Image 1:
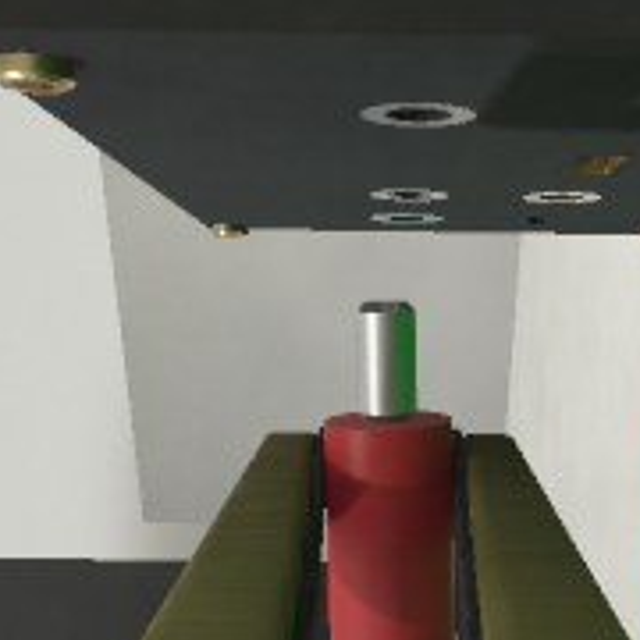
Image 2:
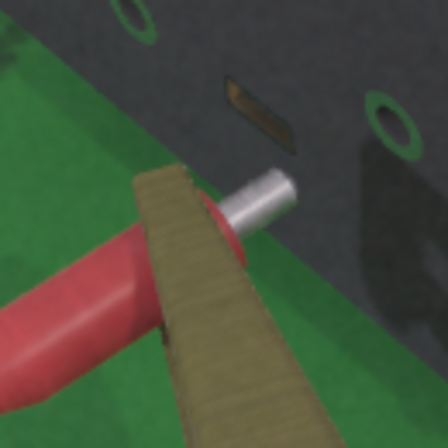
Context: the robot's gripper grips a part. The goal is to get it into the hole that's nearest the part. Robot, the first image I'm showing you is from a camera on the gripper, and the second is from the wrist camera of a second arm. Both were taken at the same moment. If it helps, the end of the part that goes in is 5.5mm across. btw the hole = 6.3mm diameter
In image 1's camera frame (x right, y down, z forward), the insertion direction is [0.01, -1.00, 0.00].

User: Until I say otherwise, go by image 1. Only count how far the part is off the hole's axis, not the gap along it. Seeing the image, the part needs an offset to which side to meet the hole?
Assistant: The right

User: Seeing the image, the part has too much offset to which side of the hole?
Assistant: The left

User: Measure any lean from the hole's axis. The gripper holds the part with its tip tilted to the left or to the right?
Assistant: The tip is tilted to the left.

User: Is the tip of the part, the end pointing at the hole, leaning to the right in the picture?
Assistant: No

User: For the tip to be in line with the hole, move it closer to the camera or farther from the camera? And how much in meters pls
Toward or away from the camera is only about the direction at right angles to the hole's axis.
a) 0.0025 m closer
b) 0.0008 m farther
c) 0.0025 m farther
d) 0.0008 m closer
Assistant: d

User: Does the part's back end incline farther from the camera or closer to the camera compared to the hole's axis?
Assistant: Farther

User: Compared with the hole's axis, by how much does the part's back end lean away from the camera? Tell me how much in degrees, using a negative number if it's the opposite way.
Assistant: +6
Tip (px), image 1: (385,301)
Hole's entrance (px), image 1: (418,114)
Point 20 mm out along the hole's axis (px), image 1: (415,333)
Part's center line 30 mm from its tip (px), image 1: (392,618)
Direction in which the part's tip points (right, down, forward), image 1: [-0.02, -0.99, -0.10]
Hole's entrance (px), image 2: (393,125)
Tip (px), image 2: (289,183)
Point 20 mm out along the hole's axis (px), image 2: (277,214)
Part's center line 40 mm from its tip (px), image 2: (19,357)
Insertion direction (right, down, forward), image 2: [0.72, -0.56, 0.40]
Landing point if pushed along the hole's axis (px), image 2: (388,108)
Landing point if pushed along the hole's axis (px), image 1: (387,116)

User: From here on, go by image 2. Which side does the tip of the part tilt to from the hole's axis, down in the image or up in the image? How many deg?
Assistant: Down, 4°
